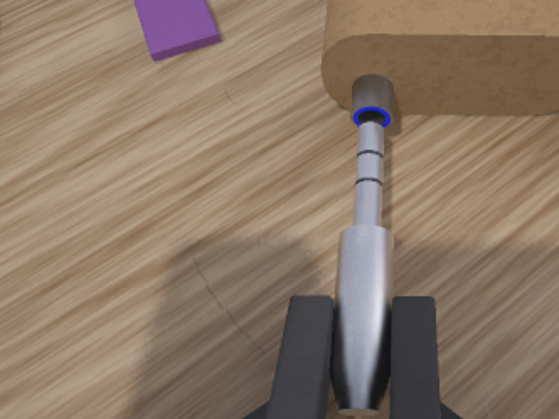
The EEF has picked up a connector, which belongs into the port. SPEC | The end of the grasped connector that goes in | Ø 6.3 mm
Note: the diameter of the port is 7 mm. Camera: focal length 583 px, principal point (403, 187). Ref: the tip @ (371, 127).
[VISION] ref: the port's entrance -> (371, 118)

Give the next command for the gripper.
It's lined up and straight, so push it straight in.
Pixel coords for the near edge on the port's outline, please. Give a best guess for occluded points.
(372, 109)
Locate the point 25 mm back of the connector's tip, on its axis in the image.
(367, 217)
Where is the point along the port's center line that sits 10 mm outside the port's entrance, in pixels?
(370, 152)
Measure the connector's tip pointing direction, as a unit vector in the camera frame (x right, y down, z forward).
[0.01, -0.86, 0.52]
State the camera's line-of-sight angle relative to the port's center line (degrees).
52.6°
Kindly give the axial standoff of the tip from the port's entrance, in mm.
3 mm
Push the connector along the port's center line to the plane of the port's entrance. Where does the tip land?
(371, 118)
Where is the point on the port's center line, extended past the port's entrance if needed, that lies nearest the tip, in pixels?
(371, 126)
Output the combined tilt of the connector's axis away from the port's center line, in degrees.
0.3°
